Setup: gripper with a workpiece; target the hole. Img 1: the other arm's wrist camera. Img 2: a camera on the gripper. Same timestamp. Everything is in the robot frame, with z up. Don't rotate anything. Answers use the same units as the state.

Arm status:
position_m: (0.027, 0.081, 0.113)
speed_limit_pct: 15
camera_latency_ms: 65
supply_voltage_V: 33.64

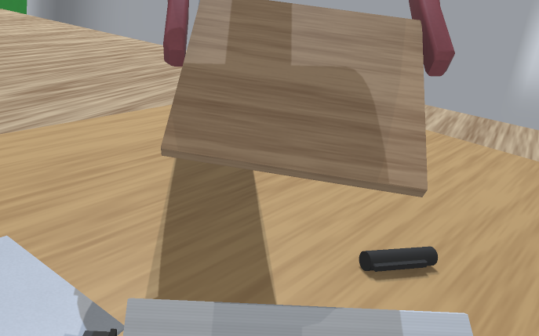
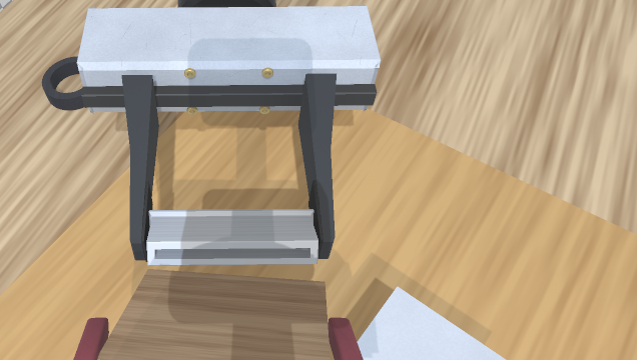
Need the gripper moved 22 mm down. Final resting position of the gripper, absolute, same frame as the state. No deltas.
(0.027, 0.081, 0.091)
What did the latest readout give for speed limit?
15%
